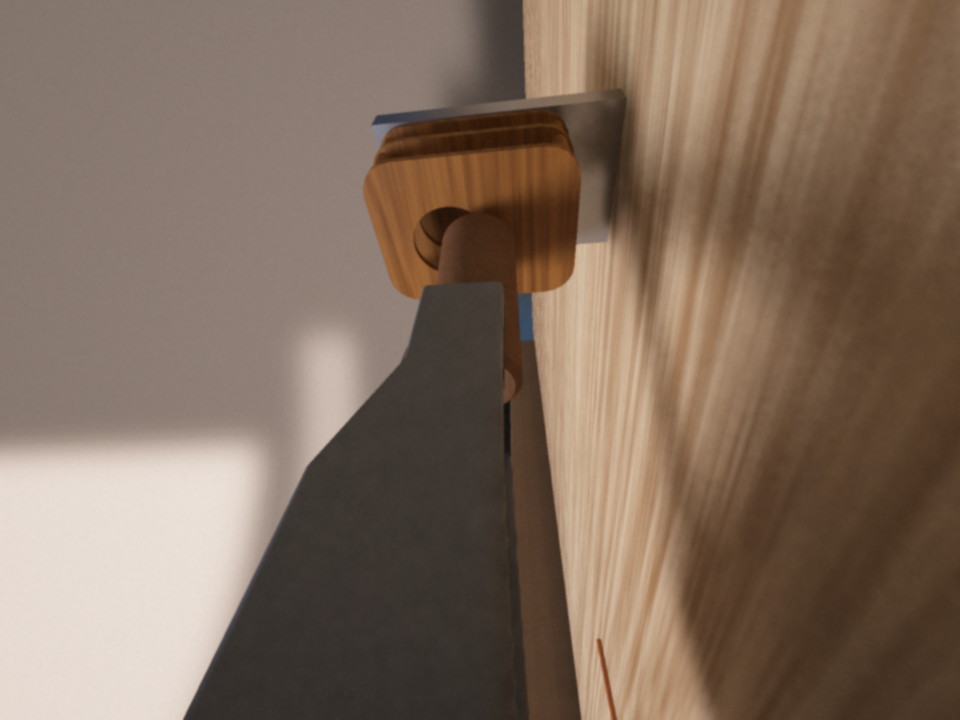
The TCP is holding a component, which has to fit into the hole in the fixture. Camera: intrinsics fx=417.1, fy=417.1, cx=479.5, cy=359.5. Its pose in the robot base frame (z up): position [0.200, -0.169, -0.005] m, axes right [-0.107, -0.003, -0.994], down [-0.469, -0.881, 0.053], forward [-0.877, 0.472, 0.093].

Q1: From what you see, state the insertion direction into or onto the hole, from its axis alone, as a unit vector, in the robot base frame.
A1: [-0.24, 0.97, 0.00]
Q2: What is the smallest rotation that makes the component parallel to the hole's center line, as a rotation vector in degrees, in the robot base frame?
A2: [0, 0, 0]
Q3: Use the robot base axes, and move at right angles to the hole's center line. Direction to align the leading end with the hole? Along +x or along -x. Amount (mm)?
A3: 0.5 mm +x
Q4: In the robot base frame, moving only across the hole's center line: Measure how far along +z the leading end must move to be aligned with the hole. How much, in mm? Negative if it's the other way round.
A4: 9.7
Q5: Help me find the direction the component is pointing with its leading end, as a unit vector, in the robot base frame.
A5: [-0.24, 0.97, 0.00]
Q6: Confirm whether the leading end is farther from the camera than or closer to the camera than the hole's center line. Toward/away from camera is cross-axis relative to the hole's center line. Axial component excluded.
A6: Closer
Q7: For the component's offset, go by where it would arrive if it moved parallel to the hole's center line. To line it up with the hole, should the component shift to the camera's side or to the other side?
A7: the other side
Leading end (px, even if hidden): [478, 243]
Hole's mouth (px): [451, 242]
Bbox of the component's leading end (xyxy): [448, 215, 508, 268]
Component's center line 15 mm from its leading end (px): [477, 268]
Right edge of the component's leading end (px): [508, 246]
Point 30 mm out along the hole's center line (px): [445, 296]
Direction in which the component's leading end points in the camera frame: [0.02, -0.74, 0.67]
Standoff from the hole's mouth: 1.2 mm
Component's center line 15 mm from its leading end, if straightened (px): [477, 268]
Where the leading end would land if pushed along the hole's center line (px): [478, 241]
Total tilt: 0°
